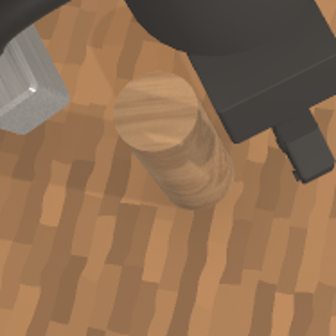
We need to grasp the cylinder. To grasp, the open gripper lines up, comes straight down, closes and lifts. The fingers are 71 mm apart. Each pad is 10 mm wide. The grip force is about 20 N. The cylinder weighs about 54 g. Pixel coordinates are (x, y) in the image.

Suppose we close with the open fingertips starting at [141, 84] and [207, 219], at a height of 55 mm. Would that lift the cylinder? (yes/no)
yes
